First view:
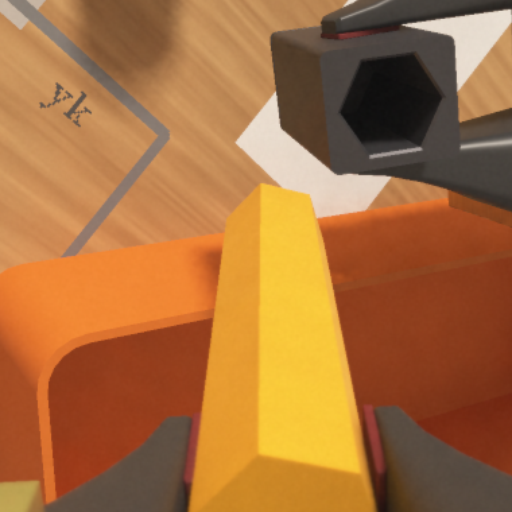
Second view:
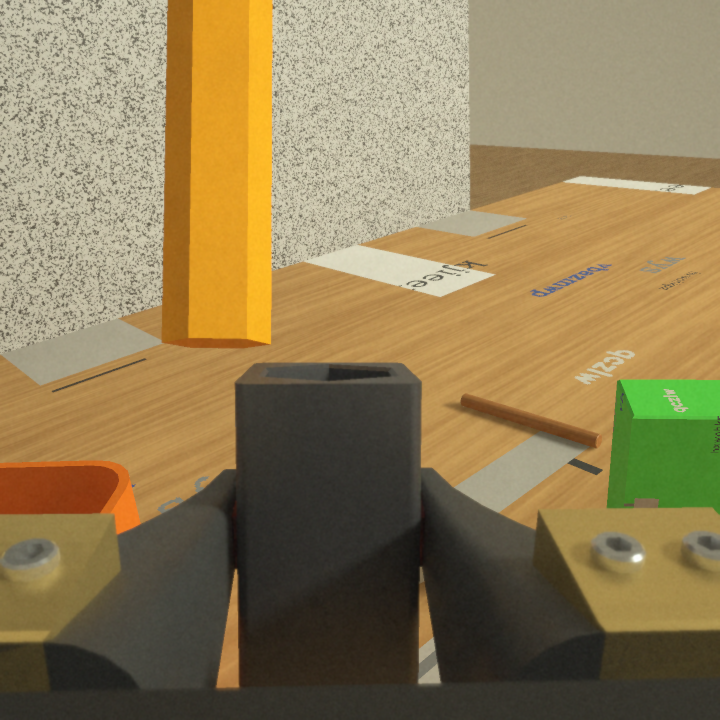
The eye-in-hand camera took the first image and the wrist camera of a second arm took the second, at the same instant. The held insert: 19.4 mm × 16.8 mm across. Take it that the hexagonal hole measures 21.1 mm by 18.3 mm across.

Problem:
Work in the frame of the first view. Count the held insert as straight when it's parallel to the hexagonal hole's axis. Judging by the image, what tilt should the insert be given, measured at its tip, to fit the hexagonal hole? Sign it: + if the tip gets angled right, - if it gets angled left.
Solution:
-10°
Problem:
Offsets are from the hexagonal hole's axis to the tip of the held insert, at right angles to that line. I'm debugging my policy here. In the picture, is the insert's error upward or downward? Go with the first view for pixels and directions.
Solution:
Downward
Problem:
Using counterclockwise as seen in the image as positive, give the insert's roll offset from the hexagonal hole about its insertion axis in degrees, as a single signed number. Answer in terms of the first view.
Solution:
-20
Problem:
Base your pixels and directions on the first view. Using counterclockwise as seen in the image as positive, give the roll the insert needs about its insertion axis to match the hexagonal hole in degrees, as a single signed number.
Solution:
20
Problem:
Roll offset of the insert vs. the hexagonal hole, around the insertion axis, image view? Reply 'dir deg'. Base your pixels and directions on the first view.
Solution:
cw 20
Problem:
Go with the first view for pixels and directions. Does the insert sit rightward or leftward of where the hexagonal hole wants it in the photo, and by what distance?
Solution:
Leftward, 24 mm
